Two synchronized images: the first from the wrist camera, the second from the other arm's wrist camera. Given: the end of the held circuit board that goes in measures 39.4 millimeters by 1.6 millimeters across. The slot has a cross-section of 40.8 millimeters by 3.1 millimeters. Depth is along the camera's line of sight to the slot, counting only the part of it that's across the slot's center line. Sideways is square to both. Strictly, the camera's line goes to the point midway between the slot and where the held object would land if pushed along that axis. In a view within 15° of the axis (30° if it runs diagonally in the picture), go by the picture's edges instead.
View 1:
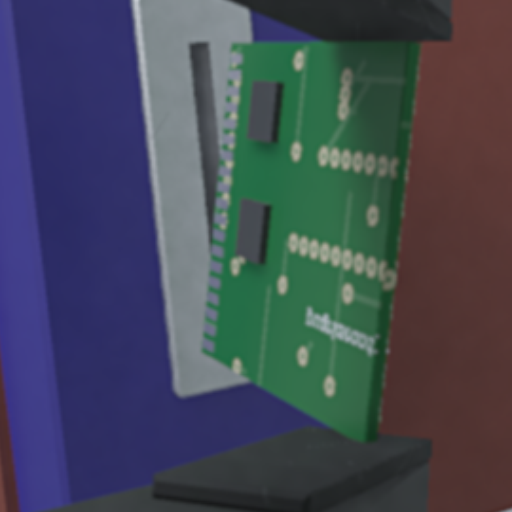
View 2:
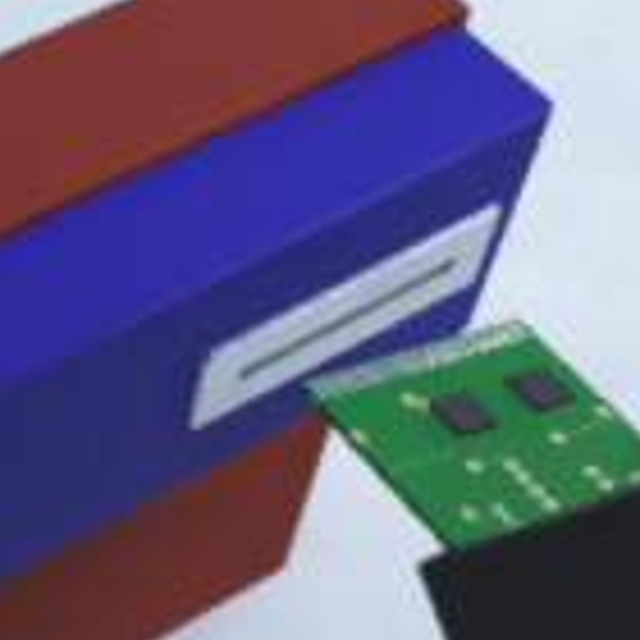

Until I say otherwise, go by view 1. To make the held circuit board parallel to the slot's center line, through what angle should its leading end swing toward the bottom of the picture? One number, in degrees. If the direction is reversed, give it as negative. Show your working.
Leading end at (221, 199)
30 mm back along its center line: (330, 229)
If it were straight, that would be at (348, 205)
The difference has a component of 25.5 px toward the bottom of the picture
At about 9.42 px/mm, that's 25.5 / 9.42 = 2.7 mm
Its tail end leans asin(2.7 / 30) = 5° that way, so its leading end points toward the top of the picture
So: 5
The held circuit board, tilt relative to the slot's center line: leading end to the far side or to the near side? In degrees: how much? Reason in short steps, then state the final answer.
If it were straight, the held circuit board would be seen about 26° from end-on
It's seen about 23° from end-on
Its tail end leans 26 - 23 = 3° to the near side, so its leading end points to the far side
So: 3° to the far side
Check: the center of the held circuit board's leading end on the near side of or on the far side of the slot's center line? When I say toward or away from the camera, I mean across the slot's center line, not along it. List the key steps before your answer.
View 1: leading end at (221, 199), slot at (214, 192)
View 2: leading end at (410, 352), slot at (348, 318)
Let g be the gap along the axis, d the offset away from view 1's camera, and s the offset downward in view 1
s ≈ 0.9 mm
In view 1 it looks 0.9 mm out along the axis: 0.44 g + 0.9 d - 0.01 s = 0.9
In view 2 it looks 9.2 mm out along the axis: 0.92 g + 0.28 d - 0.28 s = 9.2
Solving: g = 11.7 mm, d = -4.7 mm
So: near side
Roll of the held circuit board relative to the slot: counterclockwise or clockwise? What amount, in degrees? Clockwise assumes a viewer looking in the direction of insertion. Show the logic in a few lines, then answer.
Across its leading end, its midline runs from (206, 351) to (236, 44)
Matched to the slot, that would run from (231, 348) to (210, 43)
So it's rolled about 10° clockwise
So: 10° clockwise
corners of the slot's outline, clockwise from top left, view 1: (188, 42), (209, 41), (238, 336), (219, 340)
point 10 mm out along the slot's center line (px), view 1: (248, 193)
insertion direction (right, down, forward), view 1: [-0.59, -0.05, 0.80]
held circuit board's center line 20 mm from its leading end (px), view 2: (506, 448)
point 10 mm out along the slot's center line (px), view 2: (395, 365)
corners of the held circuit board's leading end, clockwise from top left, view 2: (301, 381), (516, 316), (512, 325), (298, 389)
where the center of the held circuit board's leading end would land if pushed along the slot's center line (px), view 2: (354, 298)
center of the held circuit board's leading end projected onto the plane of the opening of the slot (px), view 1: (182, 197)
